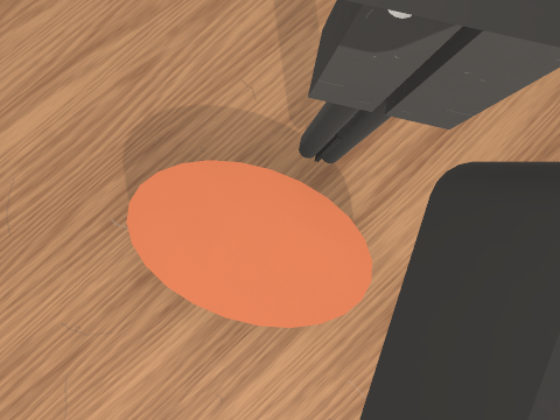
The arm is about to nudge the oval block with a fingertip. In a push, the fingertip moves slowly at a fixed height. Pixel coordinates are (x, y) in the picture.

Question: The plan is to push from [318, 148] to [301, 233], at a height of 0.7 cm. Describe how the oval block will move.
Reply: It slides, and turns clockwise by about 20° (seen from above).
